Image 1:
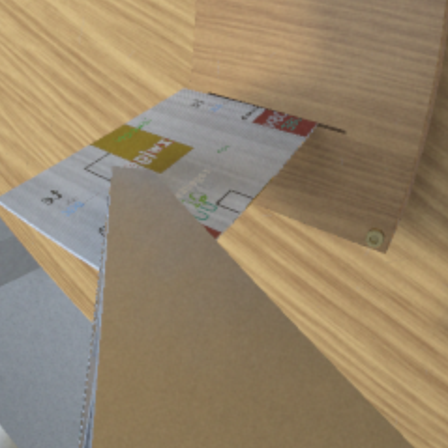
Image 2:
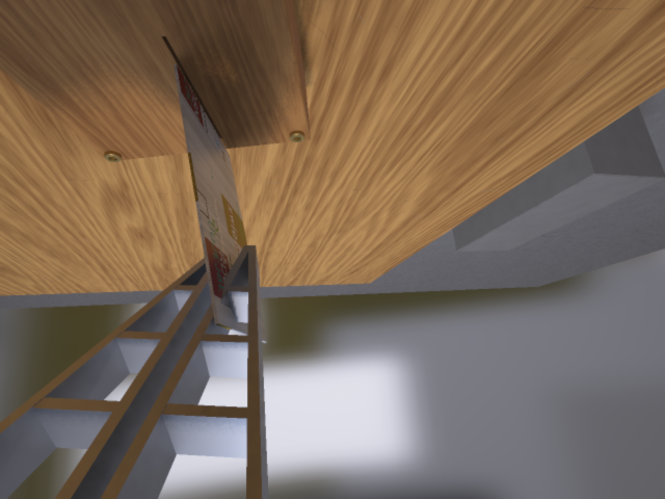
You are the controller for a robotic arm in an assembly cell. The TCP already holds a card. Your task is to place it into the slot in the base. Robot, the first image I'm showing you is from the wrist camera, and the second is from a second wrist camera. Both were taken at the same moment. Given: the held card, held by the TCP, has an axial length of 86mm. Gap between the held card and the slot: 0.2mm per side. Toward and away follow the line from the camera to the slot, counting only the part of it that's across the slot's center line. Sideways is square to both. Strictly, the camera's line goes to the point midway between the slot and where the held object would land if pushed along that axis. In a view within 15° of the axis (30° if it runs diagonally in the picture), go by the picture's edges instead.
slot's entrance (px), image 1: (272, 111)
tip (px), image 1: (246, 105)
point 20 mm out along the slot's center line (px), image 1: (245, 126)
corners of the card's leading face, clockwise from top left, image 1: (187, 88), (314, 121), (313, 123), (187, 90)
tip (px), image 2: (206, 117)
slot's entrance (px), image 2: (197, 96)
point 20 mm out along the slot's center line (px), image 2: (197, 144)
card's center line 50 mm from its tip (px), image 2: (227, 233)
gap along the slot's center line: 1.7 mm
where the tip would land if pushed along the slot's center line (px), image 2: (206, 113)
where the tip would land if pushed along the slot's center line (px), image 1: (248, 103)
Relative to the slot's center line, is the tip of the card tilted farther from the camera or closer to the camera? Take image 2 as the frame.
farther
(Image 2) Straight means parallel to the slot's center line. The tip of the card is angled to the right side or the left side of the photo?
It is angled to the left side.
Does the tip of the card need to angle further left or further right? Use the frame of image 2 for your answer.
Further right
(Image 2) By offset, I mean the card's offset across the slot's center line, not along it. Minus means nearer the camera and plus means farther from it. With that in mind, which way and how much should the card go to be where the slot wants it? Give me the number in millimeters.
-9.1 mm
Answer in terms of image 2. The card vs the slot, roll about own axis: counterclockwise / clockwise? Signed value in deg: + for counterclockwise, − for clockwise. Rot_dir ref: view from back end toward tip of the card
1
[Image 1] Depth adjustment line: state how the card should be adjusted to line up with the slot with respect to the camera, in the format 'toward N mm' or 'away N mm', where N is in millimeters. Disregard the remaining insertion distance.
toward 7.2 mm
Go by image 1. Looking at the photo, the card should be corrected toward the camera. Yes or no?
Yes
